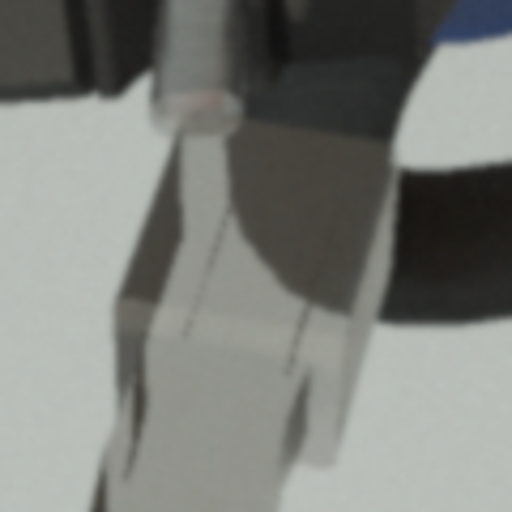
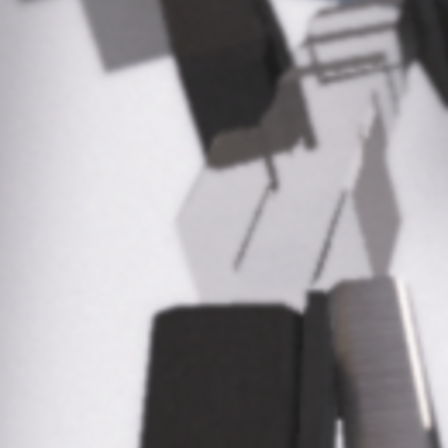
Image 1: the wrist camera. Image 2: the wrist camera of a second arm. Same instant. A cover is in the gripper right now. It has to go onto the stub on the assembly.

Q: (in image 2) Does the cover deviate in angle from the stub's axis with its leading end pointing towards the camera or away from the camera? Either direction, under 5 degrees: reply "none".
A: none

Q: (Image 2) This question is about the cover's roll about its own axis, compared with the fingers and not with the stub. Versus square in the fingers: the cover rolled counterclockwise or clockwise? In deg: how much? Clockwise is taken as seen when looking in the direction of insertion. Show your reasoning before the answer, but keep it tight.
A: Across its leading end, its midline runs from (191, 283) to (365, 253)
Square in the fingers, that would run from (191, 283) to (365, 253)
So it's rolled about 0°
=> 0 degrees

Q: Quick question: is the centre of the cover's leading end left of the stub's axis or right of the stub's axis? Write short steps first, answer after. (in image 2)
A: Leading end at (277, 268), stub at (367, 293)
Gap along the axis ≈ 8.3 mm
Pushed straight on, it lands at (280, 309)
Its miss has a component of 88.3 px left
Scale that way ≈ 11.99 px/mm
Offset = 88.3 / 11.99 = 7.4 mm
=> Left

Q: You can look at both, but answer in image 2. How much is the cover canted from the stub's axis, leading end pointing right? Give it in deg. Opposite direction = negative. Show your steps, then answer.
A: Leading end at (277, 268)
50 mm back along its center line: (349, 75)
If it were straight, that would be at (265, 81)
The difference has a component of 83.7 px right
At about 9.05 px/mm, that's 83.7 / 9.05 = 9.2 mm
Its tail end leans asin(9.2 / 50) = 11° that way, so its leading end points left
=> -11

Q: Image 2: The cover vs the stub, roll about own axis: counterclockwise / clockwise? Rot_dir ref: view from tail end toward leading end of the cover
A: Clockwise

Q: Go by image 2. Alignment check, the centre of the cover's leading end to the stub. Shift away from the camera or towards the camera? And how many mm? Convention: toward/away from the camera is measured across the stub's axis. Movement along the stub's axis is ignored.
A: Towards, 0.7 mm
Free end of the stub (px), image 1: (194, 124)
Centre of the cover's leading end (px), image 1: (288, 196)
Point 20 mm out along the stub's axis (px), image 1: (178, 307)
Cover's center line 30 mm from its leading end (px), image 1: (190, 495)
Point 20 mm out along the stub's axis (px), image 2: (352, 202)
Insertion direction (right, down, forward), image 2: [0.16, 0.50, -0.85]
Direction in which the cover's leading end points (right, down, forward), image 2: [-0.03, 0.51, -0.86]
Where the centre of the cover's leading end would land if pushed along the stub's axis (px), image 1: (292, 122)
